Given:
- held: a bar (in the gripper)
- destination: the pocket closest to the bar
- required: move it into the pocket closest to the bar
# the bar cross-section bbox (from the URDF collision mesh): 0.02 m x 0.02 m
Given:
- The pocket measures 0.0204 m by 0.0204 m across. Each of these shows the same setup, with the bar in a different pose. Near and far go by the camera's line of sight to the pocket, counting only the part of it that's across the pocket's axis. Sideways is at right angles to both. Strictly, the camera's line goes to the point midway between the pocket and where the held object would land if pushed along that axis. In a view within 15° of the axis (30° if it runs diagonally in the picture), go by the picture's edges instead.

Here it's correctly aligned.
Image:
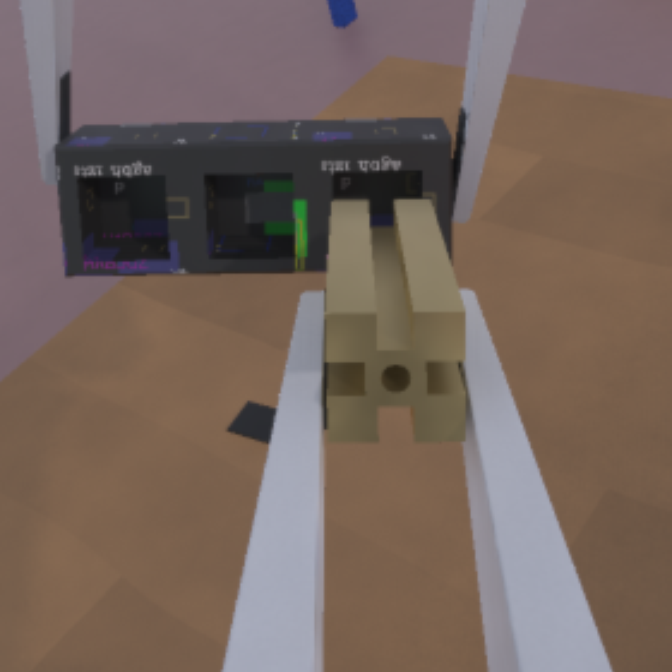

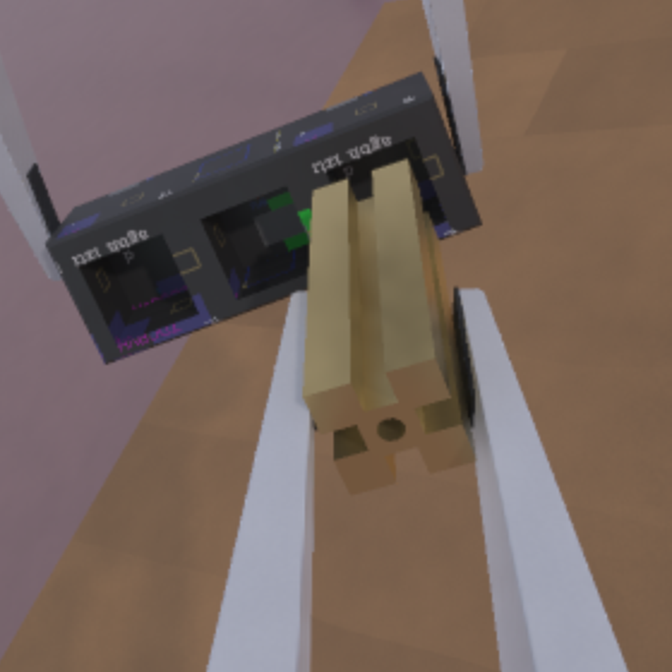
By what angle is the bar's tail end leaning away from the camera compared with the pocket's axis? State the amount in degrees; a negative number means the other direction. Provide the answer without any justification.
11
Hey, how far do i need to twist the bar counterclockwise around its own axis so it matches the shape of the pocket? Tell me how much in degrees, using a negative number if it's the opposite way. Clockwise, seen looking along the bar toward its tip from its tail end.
1
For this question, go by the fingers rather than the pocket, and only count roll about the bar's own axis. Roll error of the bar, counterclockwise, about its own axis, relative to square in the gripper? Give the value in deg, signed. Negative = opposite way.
19
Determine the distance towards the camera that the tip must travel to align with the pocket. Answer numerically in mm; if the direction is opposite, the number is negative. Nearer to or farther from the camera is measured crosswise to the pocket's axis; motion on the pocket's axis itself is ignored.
0
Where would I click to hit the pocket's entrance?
(386, 196)
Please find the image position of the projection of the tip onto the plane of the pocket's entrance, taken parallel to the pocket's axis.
(373, 196)
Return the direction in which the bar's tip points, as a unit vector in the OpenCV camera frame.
[0.02, -0.44, 0.90]
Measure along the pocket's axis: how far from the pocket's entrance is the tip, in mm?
14 mm

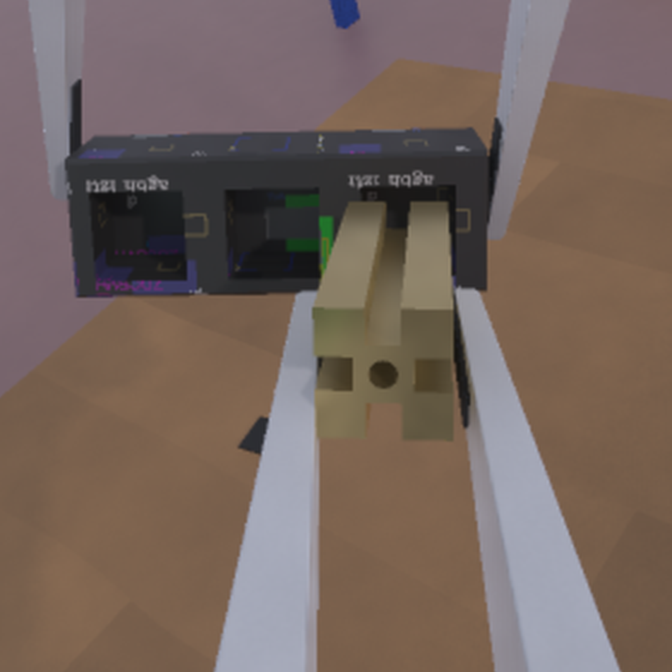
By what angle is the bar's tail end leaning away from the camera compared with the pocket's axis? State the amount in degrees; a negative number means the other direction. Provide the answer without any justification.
-2
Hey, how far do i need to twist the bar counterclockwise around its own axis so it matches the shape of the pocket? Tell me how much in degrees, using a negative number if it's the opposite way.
0
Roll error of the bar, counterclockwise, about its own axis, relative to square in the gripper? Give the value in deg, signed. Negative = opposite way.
0
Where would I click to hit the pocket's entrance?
(408, 231)
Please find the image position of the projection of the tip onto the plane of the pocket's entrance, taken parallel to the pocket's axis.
(395, 233)
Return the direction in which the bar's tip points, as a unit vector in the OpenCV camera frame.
[0.11, -0.20, 0.97]
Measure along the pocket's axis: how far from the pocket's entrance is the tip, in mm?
12 mm

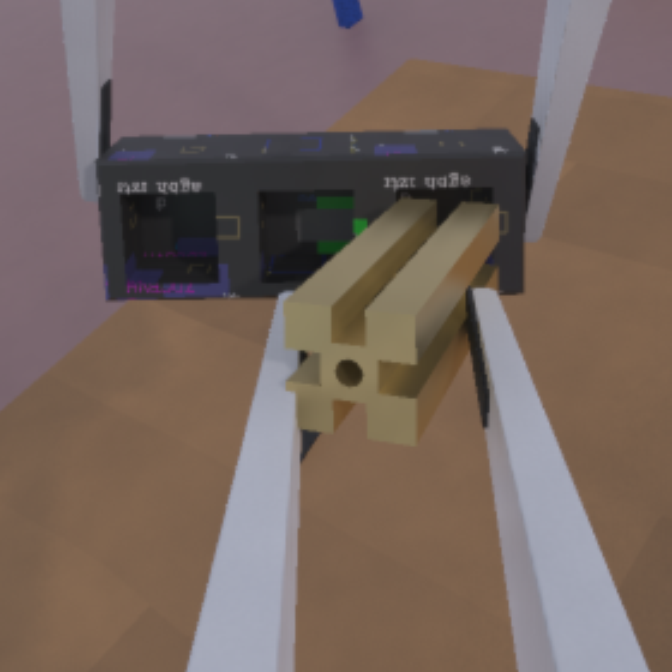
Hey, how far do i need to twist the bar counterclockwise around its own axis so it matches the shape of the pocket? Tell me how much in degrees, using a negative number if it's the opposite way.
0
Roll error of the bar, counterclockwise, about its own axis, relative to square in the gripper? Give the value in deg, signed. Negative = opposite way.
0
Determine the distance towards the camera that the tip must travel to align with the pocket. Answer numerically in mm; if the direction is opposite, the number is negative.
0
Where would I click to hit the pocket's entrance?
(444, 234)
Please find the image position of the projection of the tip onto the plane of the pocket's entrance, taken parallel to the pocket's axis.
(444, 234)
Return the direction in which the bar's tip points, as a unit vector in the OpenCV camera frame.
[0.35, -0.21, 0.91]
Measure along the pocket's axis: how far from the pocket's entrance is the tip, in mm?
10 mm

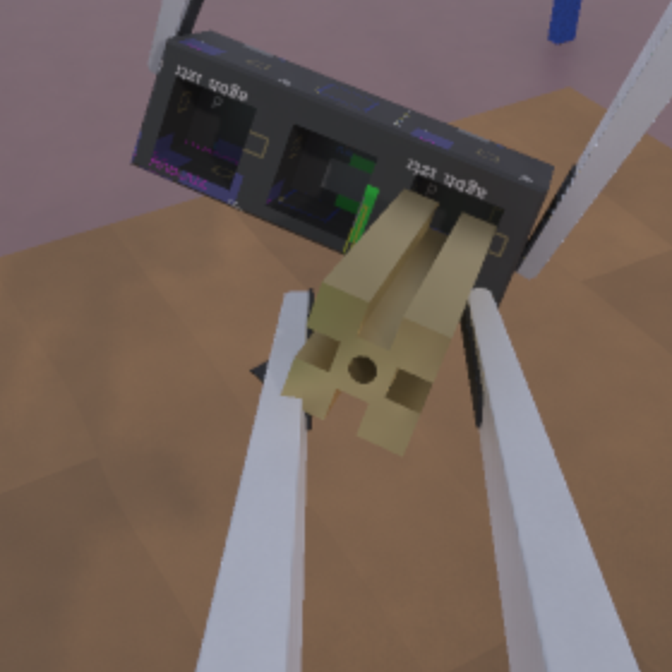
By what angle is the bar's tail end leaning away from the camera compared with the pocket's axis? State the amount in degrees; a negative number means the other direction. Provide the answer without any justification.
0
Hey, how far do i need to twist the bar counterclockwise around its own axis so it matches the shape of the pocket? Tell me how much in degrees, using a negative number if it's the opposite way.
0
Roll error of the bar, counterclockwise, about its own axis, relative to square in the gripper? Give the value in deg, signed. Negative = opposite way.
-21
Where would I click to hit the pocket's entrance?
(443, 233)
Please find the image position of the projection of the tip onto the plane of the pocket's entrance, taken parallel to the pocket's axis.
(443, 233)
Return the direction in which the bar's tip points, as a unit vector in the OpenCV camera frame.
[0.27, -0.19, 0.94]
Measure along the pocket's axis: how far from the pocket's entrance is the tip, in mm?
15 mm

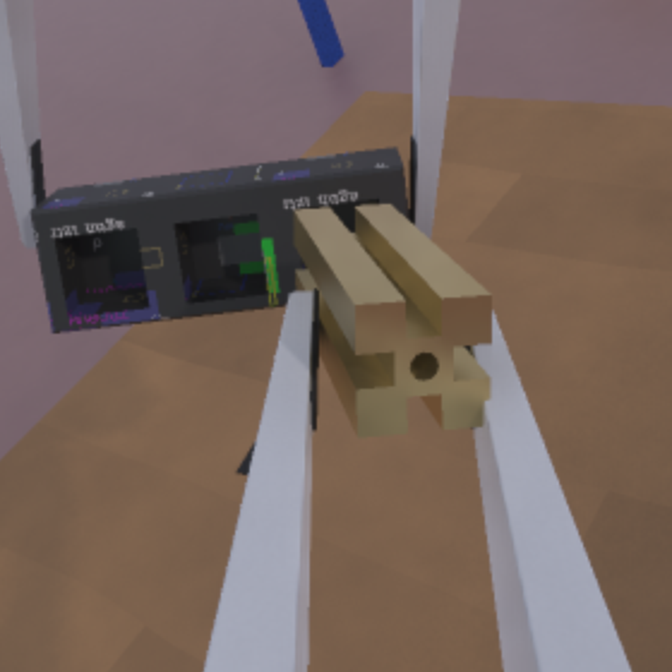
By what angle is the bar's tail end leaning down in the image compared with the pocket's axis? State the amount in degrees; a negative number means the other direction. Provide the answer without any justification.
-1
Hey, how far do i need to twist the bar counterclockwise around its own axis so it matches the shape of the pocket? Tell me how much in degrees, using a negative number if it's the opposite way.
6
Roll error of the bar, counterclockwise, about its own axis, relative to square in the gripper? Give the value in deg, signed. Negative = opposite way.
0
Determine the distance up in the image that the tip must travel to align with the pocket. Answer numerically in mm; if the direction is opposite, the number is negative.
-8
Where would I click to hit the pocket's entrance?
(341, 244)
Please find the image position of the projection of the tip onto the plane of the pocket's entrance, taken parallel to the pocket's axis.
(341, 214)
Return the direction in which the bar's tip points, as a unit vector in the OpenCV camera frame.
[-0.15, -0.17, 0.97]
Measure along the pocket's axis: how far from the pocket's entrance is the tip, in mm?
Hard to tell when looking along the axis: about 20 to 46 mm. A look from the side would help.

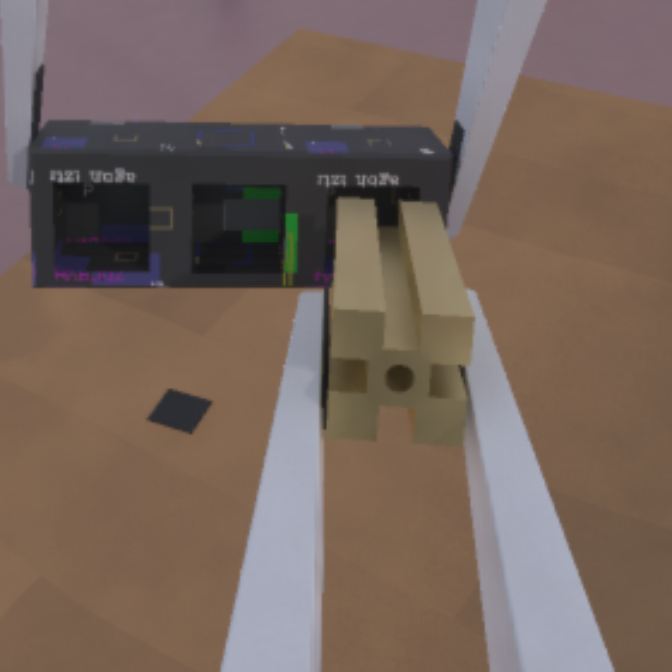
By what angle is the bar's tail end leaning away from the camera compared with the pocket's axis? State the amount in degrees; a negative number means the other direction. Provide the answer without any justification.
-5
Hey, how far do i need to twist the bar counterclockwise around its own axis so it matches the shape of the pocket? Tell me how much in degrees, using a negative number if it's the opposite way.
1
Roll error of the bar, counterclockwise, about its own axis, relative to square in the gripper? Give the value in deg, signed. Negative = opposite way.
-5
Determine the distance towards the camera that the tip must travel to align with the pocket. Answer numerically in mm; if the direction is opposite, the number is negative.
-2
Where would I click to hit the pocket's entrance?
(371, 230)
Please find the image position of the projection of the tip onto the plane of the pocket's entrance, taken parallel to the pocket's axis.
(372, 221)
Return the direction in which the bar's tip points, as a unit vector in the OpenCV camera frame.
[0.03, -0.22, 0.98]
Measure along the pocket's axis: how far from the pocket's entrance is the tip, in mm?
17 mm

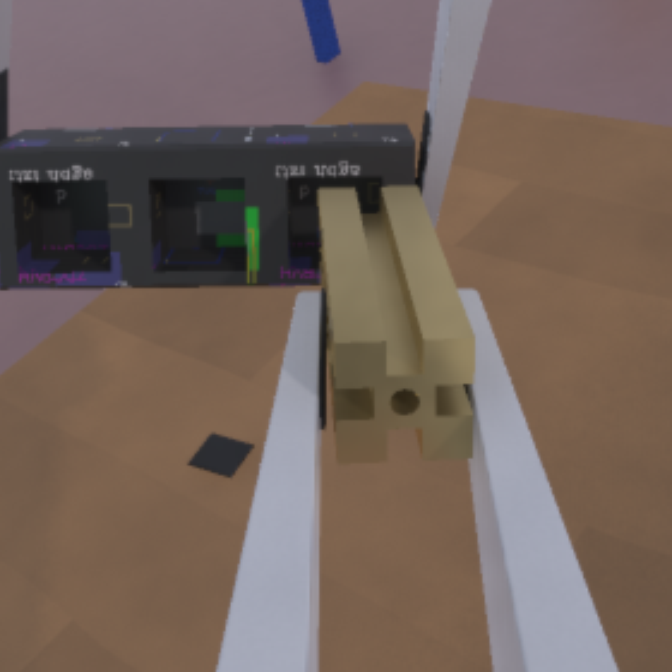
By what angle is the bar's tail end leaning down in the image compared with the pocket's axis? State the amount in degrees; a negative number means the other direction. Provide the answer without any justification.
8
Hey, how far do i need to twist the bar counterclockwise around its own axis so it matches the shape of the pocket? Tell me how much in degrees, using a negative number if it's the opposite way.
0
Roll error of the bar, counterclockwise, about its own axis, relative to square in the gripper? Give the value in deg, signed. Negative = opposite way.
0
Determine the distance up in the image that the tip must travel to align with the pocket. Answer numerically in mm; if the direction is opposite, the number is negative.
0
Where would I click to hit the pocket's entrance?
(335, 223)
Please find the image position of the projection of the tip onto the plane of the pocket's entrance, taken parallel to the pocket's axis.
(366, 222)
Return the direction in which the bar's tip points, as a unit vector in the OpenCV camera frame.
[-0.03, -0.32, 0.95]
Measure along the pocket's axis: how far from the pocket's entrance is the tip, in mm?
Hard to tell when looking along the axis: about 0 to 18 mm. A look from the side would help.
